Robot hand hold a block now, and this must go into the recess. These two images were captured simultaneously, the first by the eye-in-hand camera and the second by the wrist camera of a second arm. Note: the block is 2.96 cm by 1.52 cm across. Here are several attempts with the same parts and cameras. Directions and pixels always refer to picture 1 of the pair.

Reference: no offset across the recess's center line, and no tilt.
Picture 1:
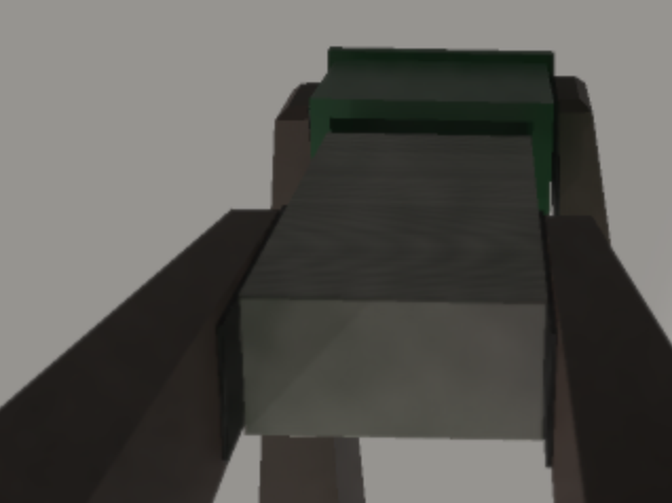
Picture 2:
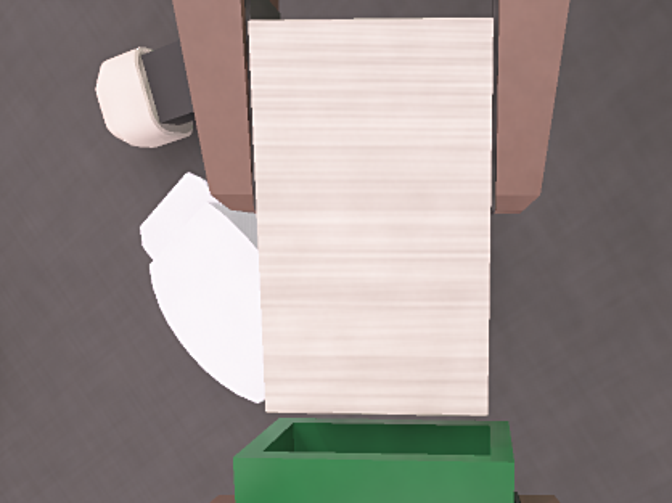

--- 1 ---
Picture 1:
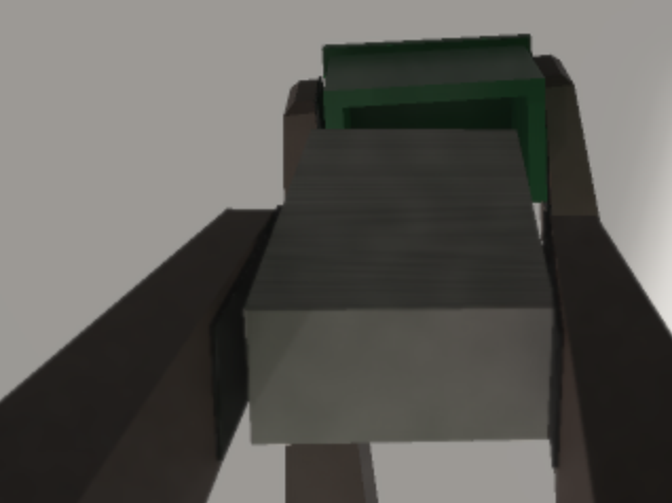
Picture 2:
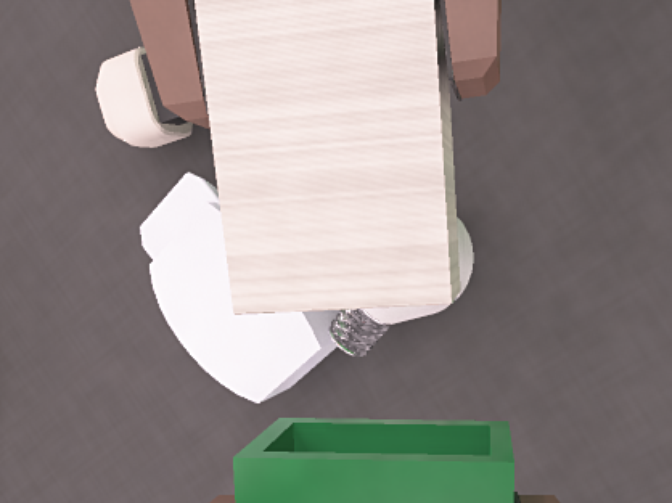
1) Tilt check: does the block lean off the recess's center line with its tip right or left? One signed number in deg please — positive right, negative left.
+4
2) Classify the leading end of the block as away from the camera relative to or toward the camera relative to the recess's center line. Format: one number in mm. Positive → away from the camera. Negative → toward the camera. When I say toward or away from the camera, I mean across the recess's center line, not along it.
-2.8
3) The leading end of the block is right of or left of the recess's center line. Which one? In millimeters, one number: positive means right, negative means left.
-4.3
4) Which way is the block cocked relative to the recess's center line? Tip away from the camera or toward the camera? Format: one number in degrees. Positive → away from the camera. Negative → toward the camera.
-2

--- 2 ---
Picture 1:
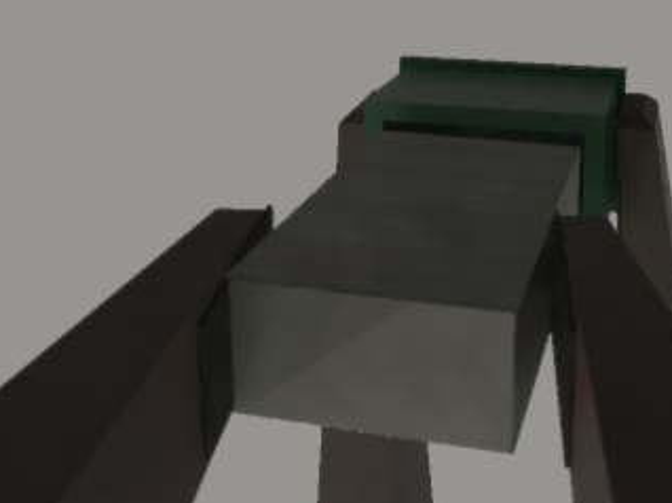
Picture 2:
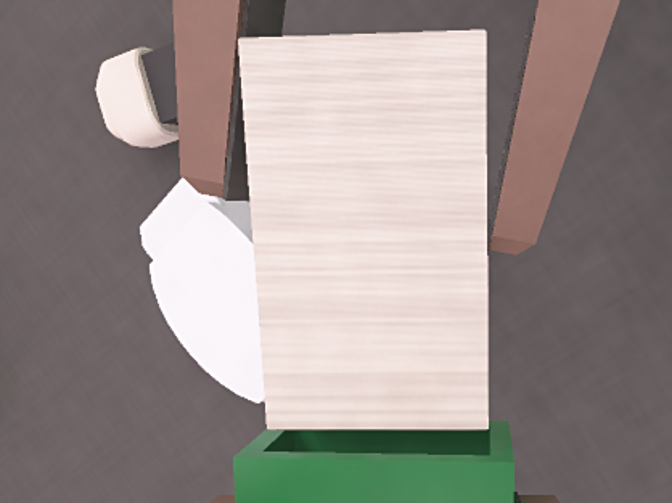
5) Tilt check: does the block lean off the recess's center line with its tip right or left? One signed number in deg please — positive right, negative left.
+1
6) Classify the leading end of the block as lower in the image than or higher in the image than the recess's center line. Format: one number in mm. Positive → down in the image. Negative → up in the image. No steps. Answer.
+0.2
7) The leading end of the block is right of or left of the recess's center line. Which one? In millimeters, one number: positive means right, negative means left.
+0.2
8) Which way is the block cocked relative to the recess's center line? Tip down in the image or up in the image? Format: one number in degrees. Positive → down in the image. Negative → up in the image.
-2

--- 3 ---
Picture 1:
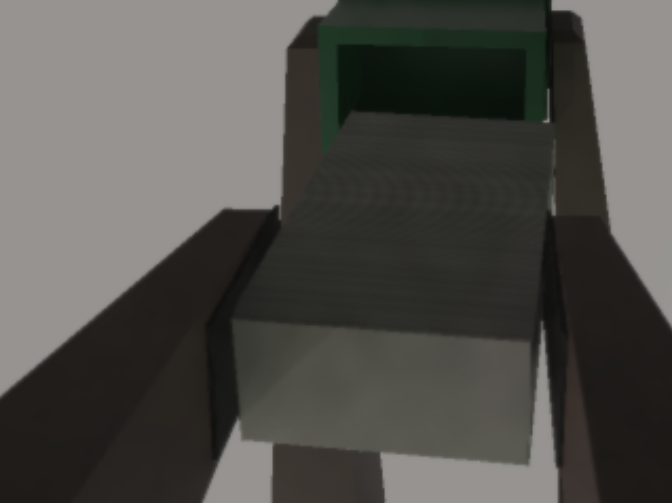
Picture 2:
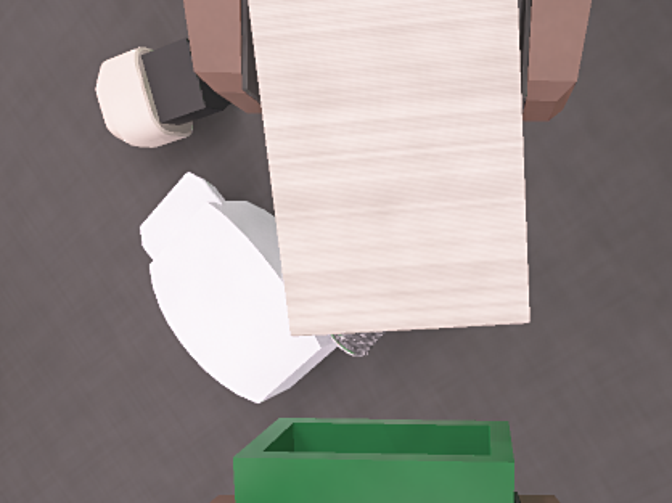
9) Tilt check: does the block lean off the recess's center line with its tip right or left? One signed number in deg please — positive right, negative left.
+3
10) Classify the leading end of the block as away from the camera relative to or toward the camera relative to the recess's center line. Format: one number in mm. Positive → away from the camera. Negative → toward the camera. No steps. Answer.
+3.3
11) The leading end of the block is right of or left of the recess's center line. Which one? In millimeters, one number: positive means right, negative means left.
+5.8
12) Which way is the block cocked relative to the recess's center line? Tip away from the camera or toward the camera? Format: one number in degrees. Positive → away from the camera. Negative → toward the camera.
-6

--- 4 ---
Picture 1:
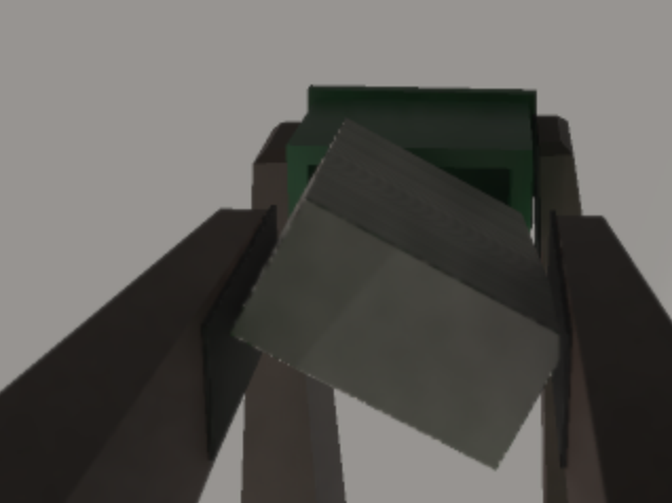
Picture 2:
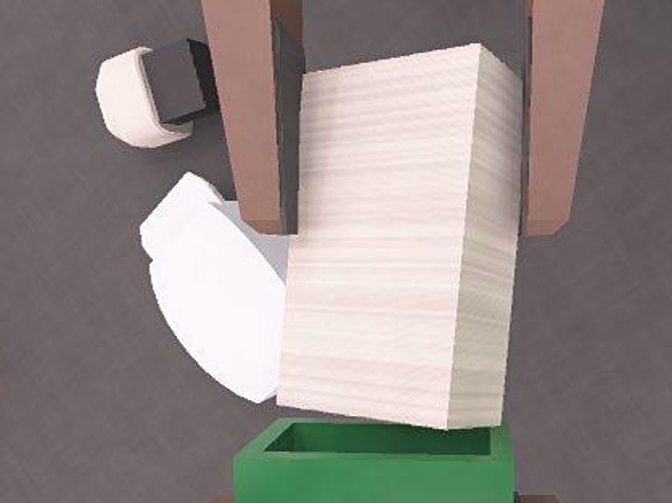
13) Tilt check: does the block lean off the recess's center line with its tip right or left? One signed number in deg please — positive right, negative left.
-2
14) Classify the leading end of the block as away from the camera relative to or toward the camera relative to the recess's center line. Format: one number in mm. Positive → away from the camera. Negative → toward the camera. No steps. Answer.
-2.3
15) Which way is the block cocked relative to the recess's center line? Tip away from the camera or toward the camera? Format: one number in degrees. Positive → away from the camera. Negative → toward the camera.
+10
